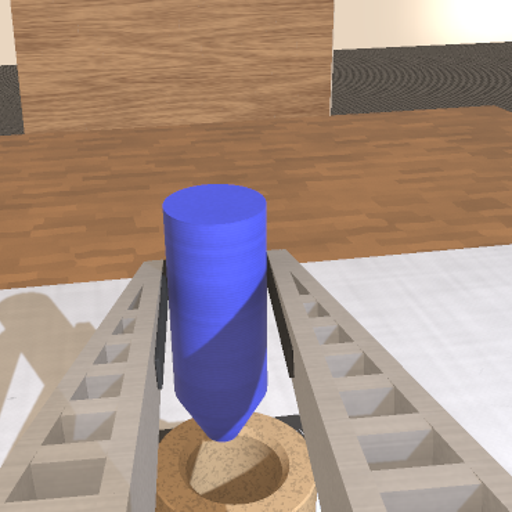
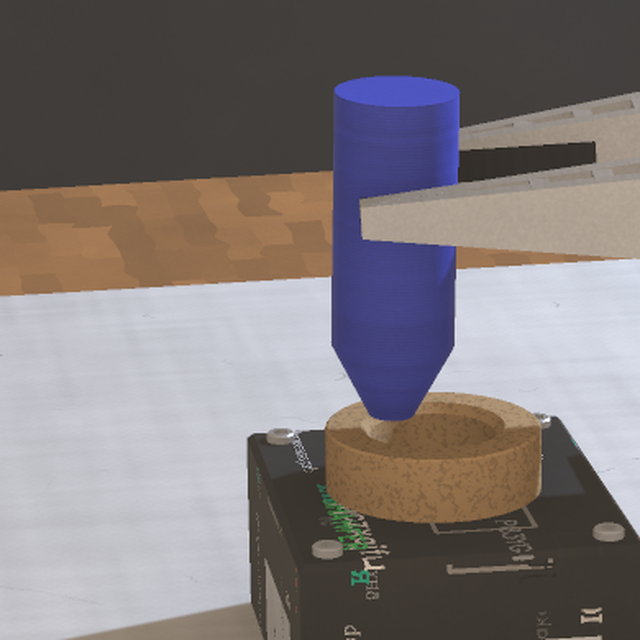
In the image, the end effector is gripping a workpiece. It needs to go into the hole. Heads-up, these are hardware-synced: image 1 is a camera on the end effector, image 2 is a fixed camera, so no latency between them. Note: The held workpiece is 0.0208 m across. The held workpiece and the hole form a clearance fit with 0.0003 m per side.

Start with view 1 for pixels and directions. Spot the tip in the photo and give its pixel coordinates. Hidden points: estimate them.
(222, 430)
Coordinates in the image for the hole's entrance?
(233, 462)
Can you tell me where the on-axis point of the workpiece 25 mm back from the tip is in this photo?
(219, 337)
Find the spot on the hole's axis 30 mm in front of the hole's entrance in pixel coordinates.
(232, 344)
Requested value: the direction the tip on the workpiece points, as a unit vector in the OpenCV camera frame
[0.04, 0.93, 0.36]
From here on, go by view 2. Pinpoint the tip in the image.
(391, 413)
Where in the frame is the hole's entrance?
(432, 424)
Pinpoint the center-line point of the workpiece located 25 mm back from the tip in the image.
(393, 273)
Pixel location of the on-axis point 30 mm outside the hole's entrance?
(430, 255)
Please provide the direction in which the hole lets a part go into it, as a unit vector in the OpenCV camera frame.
[0.04, 0.97, 0.23]
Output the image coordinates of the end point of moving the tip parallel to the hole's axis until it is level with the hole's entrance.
(391, 429)
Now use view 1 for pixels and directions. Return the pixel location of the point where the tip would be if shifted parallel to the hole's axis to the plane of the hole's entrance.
(222, 440)
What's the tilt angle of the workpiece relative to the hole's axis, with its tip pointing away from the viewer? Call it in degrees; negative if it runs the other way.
2
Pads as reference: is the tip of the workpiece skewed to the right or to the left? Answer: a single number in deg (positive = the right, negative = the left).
-3
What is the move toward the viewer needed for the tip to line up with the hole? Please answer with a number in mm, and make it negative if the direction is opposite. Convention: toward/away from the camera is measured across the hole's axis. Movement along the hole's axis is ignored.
7.0
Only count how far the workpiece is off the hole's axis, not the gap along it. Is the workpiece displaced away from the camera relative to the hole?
Yes
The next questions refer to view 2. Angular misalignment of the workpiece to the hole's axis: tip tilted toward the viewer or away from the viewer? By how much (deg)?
1° away
